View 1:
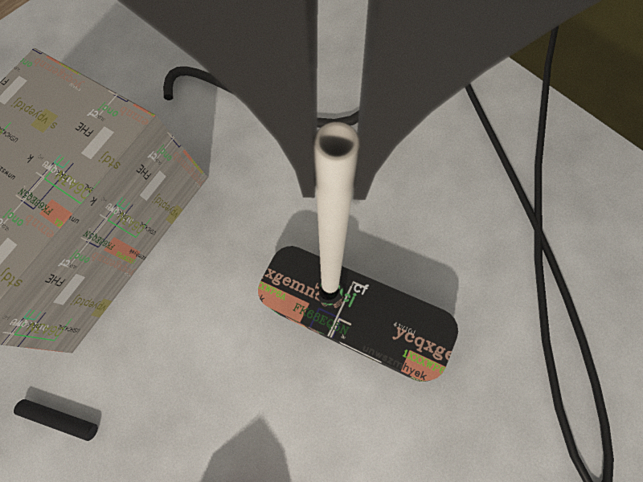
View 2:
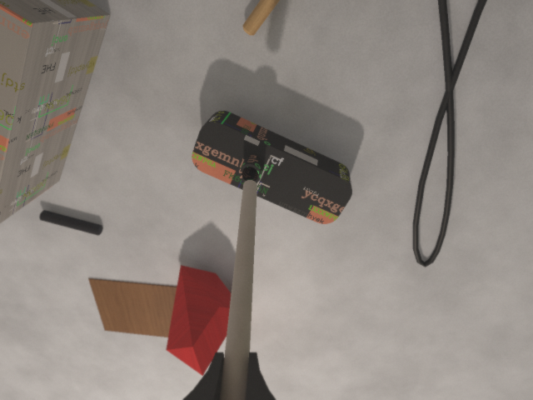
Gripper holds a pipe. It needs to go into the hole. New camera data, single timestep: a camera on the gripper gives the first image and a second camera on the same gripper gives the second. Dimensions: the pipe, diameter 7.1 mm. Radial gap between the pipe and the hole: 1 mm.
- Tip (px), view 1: (330, 284)
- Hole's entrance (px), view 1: (328, 289)
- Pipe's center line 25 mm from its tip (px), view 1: (330, 270)
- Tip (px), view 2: (250, 186)
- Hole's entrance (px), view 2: (250, 174)
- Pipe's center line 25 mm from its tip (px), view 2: (248, 213)
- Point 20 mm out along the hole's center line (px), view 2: (243, 192)
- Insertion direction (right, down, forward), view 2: [0.13, -0.49, 0.86]
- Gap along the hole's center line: 12.4 mm
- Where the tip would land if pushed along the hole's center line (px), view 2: (254, 175)
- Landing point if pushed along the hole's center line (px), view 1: (333, 290)
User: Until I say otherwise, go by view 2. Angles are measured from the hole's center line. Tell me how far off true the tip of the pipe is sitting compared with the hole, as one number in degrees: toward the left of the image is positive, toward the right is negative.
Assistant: 8°
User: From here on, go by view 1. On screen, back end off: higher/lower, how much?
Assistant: Lower, 2°
